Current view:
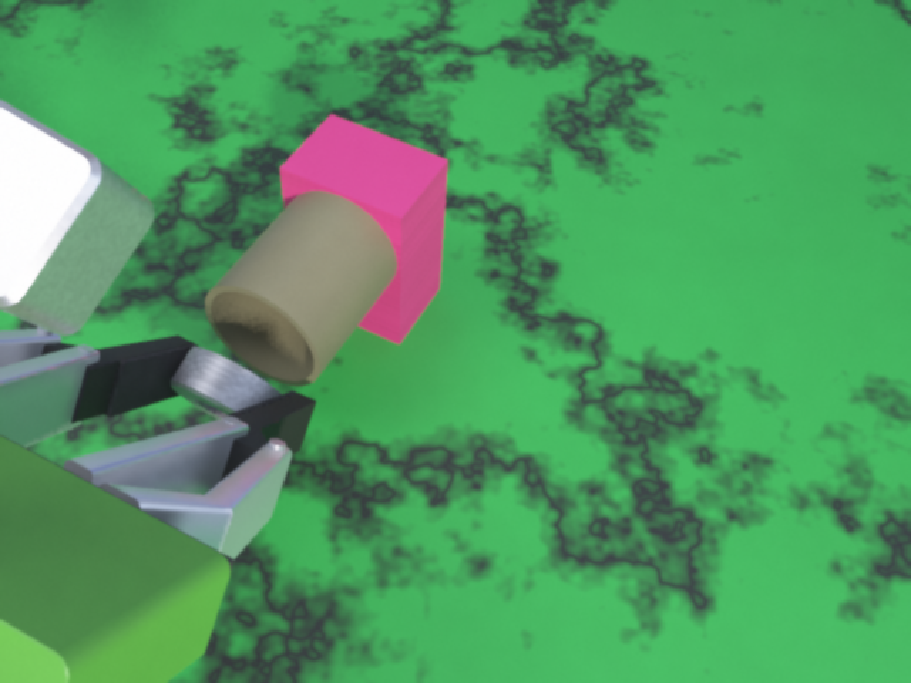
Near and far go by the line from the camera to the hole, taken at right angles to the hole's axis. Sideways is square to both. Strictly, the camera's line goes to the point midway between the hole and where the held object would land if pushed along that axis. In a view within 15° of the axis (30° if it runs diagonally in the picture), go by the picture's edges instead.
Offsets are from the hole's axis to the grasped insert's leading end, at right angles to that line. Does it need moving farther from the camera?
No.
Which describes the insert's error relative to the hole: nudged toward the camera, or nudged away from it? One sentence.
It's nudged away from the camera.
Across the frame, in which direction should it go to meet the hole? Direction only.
left
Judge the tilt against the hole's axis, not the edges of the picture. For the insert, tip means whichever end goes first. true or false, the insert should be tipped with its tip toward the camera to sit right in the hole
false
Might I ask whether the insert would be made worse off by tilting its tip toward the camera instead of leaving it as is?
Yes
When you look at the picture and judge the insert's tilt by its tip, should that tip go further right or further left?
The tip should go further right.
